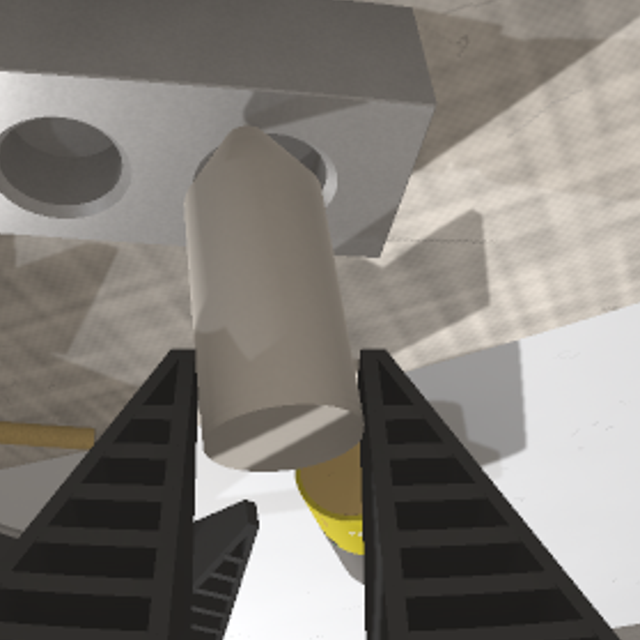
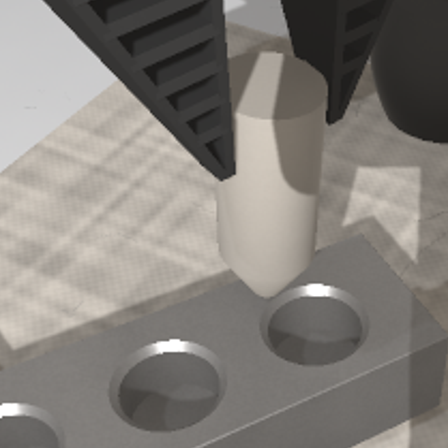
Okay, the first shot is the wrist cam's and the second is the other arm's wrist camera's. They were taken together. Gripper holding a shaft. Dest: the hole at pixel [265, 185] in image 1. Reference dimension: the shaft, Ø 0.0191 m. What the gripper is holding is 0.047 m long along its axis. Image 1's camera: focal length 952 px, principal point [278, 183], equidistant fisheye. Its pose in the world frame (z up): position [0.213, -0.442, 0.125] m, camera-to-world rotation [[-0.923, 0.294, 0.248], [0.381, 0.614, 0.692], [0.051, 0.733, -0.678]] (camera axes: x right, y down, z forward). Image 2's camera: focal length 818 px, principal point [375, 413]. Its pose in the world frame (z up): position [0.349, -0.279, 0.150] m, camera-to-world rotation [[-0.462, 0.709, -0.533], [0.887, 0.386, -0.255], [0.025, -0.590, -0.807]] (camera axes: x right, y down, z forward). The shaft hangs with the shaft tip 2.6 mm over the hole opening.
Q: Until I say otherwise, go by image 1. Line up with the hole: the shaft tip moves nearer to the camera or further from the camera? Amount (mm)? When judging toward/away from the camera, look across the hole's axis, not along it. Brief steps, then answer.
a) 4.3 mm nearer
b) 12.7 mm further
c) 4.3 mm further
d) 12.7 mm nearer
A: Image 1: leading end at [245, 139], hole at [265, 185]
Image 2: leading end at [266, 287], hole at [314, 323]
Let g be the gap along the axis, d the offset away from image 1's camera, and s the offset to the right in image 1
s ≈ -2.6 mm
In image 1 it looks -6.7 mm out along the axis: 0.74 g + 0.68 d + 0.01 s = -6.7
In image 2 it looks 8.1 mm out along the axis: 0.68 g - 0.59 d + 0.44 s = 8.1
Solving: g = 2.6 mm, d = -12.7 mm
Answer: b
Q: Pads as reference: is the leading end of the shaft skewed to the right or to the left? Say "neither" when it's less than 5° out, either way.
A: Left
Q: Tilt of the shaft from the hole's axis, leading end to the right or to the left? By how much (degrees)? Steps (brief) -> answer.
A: Leading end at [245, 139]
30 mm back along its center line: [268, 317]
If it were straight, that would be at [252, 309]
The difference has a component of 15.4 px to the right
At about 8.0 px/mm, that's 15.4 / 8.0 = 1.9 mm
Its tail end leans asin(1.9 / 30) = 4° that way, so its leading end points to the left
Answer: 4° left
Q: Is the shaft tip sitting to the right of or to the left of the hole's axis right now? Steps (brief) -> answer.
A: Leading end at [245, 139], hole at [265, 185]
Gap along the axis ≈ 2.6 mm
Pushed straight in, it lands at [245, 127]
Its miss has a component of 17.3 px to the left
Scale that way ≈ 6.59 px/mm
Offset = 17.3 / 6.59 = 2.6 mm
Answer: Left
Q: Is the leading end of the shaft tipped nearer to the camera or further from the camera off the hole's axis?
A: Nearer
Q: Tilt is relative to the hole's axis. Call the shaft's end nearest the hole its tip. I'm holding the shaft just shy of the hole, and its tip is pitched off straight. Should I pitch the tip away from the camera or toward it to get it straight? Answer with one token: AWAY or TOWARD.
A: AWAY
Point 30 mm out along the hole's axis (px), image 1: [274, 347]
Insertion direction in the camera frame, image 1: [-0.05, -0.73, 0.68]
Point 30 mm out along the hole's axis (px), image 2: [309, 209]
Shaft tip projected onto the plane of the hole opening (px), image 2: [267, 295]
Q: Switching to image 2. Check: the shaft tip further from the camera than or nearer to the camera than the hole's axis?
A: Further
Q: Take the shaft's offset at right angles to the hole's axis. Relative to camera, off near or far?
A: Far
